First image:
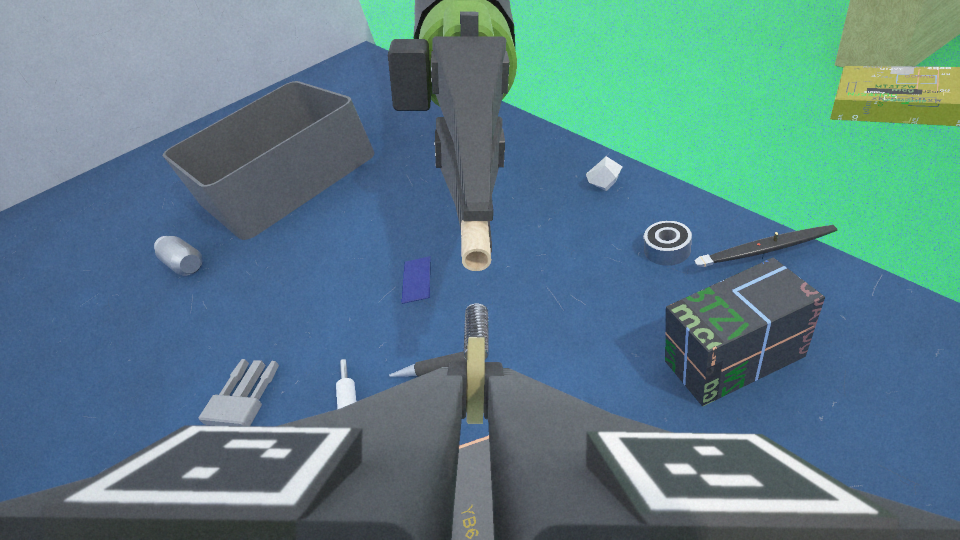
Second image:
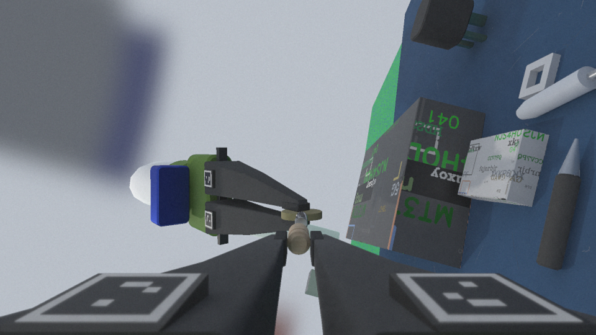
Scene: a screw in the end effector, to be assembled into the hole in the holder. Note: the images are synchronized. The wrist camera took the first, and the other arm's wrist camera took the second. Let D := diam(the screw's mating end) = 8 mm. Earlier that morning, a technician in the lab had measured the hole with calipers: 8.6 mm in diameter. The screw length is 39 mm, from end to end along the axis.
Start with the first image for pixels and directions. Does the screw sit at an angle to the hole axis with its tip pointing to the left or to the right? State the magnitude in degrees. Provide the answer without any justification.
3° right
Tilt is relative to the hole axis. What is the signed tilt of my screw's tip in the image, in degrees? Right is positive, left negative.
3°
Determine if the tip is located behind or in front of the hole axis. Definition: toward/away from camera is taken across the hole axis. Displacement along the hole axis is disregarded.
behind
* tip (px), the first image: [476, 310]
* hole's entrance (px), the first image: [476, 260]
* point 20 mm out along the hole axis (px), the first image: [478, 297]
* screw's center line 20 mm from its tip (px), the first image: [475, 358]
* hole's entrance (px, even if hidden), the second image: [298, 233]
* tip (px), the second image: [301, 223]
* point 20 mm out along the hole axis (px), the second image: [298, 226]
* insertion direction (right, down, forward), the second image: [0.00, 0.00, -1.00]
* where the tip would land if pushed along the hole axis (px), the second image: [301, 231]
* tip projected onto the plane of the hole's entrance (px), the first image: [474, 263]
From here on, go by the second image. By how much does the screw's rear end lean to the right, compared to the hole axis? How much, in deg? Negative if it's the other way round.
1
